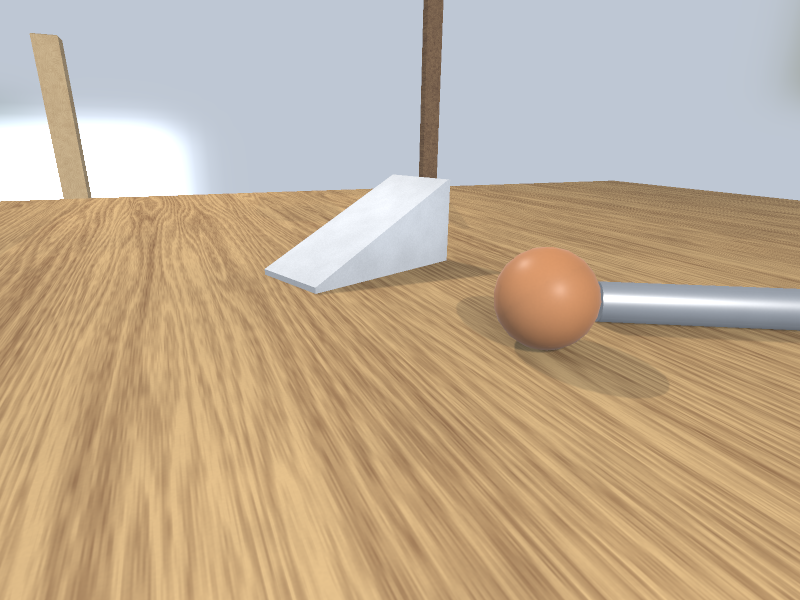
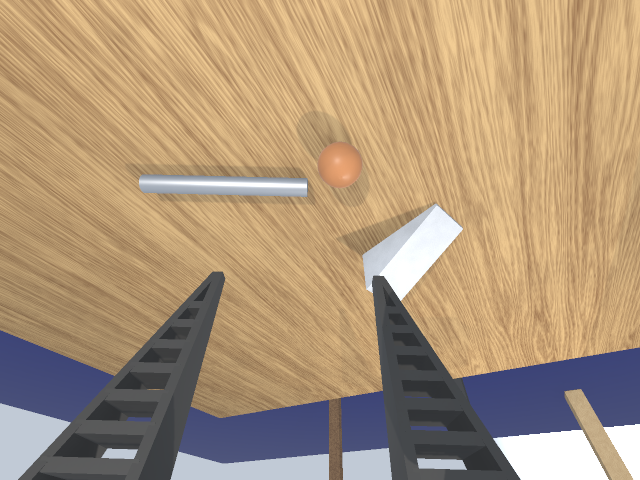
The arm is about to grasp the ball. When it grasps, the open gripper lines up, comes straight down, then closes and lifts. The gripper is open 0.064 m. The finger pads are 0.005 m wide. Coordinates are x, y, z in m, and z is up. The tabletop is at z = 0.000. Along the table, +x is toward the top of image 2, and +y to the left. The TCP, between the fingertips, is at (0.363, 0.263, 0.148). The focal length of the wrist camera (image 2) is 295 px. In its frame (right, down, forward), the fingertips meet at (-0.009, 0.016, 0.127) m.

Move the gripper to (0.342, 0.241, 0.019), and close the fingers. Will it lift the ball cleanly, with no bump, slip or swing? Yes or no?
Yes

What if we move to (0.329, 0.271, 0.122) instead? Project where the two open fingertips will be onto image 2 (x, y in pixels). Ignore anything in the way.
(234, 277) and (346, 280)

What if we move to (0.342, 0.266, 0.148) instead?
(226, 302) and (360, 306)

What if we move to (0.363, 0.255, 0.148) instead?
(241, 275) and (390, 279)

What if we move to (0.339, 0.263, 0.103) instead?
(252, 241) and (359, 243)

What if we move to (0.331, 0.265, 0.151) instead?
(231, 320) and (359, 324)

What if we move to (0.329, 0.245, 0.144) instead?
(274, 311) and (397, 314)

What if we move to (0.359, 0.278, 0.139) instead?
(197, 264) and (336, 267)
